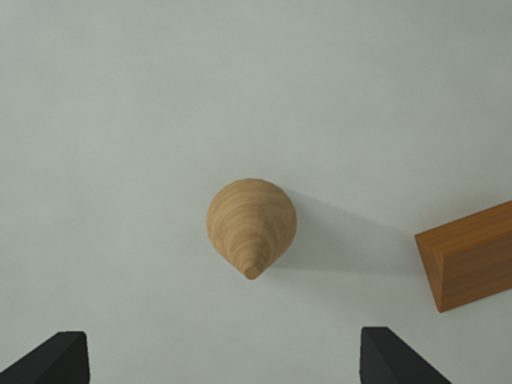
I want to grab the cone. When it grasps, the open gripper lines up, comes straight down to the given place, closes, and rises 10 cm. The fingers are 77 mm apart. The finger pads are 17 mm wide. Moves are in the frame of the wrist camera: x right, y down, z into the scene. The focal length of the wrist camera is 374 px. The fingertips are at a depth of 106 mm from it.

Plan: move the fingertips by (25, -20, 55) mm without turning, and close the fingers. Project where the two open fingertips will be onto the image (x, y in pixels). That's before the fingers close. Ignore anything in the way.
(203, 253) and (382, 251)

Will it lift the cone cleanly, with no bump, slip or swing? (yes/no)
yes

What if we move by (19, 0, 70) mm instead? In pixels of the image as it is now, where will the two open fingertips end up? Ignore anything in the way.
(196, 290) and (359, 288)

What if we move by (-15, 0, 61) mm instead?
(115, 296) and (287, 293)

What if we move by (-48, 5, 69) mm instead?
(51, 302) and (216, 300)

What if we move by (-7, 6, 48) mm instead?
(124, 318) and (311, 315)

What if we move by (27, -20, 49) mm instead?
(206, 256) and (391, 254)

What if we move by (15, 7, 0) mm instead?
(141, 381) and (412, 377)
